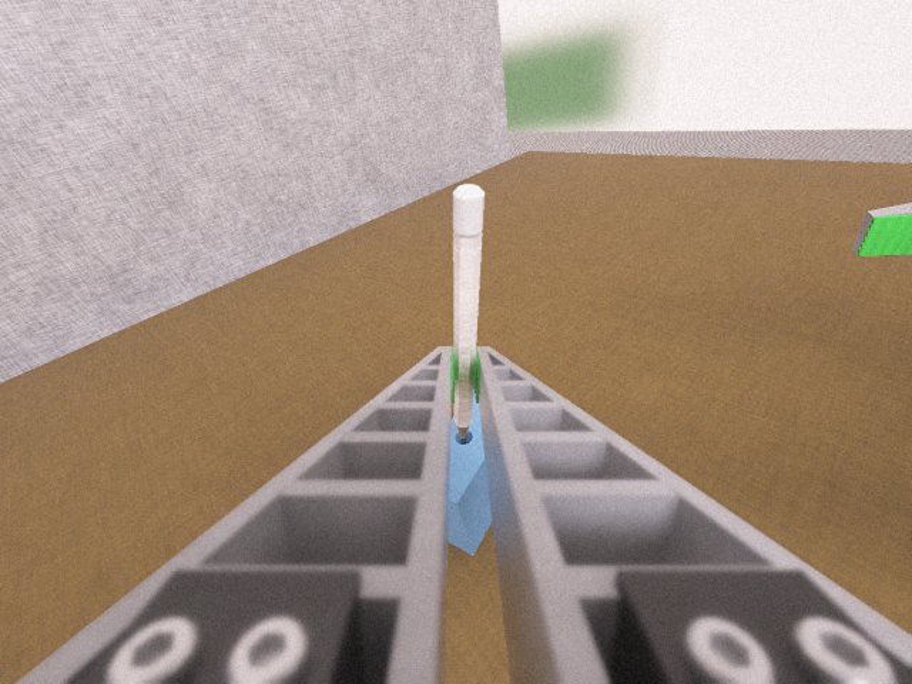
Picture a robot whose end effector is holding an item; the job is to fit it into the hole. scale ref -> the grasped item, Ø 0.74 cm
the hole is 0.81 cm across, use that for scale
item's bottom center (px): (462, 441)
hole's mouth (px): (463, 437)
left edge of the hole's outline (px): (455, 439)
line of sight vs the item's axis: 31°
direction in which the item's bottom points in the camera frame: [0.00, 0.72, 0.69]
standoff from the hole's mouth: 3 mm
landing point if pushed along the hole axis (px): (463, 445)
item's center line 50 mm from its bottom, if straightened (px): (440, 355)
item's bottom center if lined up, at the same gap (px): (463, 433)
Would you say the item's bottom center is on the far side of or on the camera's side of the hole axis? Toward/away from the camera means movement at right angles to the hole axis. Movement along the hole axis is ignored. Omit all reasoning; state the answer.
camera's side
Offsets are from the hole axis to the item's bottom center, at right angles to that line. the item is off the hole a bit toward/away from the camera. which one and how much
toward, 4 mm
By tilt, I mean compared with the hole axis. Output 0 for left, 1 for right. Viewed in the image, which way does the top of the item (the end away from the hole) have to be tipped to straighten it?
0
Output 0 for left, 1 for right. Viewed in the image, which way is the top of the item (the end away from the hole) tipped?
1
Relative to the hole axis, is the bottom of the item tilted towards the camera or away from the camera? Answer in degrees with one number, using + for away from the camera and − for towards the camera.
8
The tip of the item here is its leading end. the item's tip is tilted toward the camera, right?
no
